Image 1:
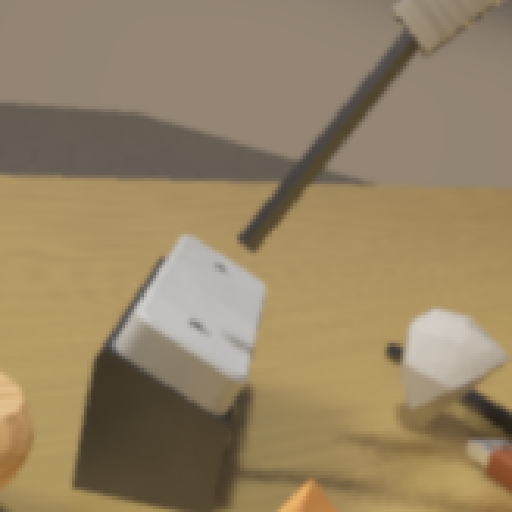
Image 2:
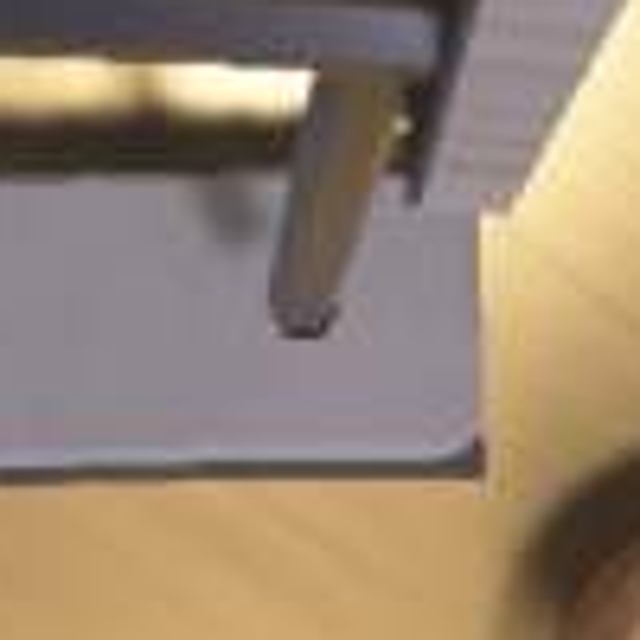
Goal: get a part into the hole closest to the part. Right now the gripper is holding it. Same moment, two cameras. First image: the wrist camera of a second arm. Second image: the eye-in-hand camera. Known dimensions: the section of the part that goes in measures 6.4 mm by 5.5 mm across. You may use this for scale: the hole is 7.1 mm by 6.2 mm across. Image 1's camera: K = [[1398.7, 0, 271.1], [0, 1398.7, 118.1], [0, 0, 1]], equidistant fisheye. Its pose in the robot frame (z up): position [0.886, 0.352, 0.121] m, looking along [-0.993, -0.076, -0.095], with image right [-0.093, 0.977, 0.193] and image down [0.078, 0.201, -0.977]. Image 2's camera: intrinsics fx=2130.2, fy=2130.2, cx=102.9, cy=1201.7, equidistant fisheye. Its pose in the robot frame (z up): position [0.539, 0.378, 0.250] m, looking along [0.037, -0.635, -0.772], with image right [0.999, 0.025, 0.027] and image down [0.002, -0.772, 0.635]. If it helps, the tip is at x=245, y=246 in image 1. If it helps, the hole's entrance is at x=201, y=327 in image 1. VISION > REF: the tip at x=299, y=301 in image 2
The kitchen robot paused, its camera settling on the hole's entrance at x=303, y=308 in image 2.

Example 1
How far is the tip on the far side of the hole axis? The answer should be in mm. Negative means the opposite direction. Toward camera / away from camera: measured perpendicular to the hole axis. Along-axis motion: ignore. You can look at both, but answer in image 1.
2.7
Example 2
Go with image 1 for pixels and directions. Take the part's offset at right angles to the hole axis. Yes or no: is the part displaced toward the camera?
No
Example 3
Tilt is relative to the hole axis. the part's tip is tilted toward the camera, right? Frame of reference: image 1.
yes
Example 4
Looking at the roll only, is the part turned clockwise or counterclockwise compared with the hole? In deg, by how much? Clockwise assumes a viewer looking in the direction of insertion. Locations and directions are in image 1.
clockwise, 5°
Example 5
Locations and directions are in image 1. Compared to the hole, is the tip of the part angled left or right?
Left.
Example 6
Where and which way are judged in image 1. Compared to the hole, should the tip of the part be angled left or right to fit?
Right.
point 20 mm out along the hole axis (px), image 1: x=247, y=258
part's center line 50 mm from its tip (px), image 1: x=379, y=80
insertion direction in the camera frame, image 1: [-0.55, 0.83, 0.10]
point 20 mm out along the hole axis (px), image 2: x=327, y=284
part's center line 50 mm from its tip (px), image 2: x=342, y=152
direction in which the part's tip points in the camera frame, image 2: [0.03, -0.21, 0.98]
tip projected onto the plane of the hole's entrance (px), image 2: x=276, y=326
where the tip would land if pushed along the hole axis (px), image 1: x=195, y=321
